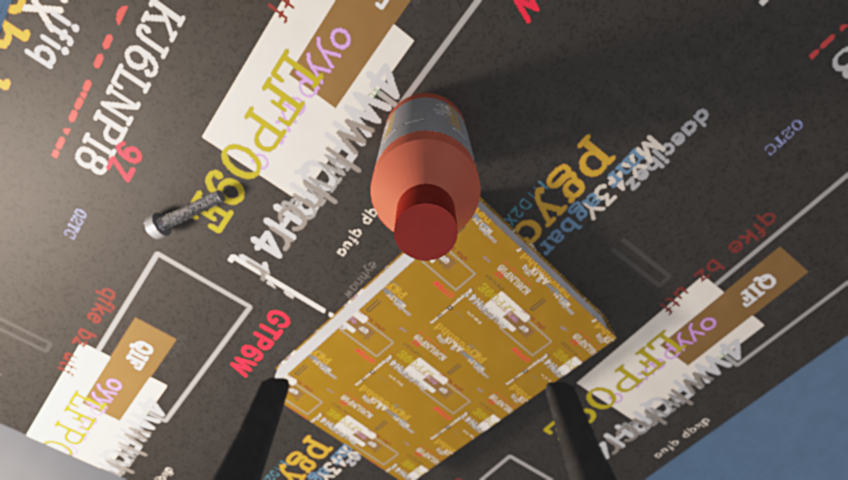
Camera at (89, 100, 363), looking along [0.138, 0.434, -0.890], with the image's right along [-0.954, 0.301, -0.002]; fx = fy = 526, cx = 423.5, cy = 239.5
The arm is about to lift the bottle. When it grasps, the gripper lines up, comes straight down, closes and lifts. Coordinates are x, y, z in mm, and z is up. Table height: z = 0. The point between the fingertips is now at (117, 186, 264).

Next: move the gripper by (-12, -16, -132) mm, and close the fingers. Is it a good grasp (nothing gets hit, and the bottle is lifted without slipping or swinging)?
No

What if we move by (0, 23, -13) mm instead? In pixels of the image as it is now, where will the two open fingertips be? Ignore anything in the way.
(332, 410) and (552, 414)
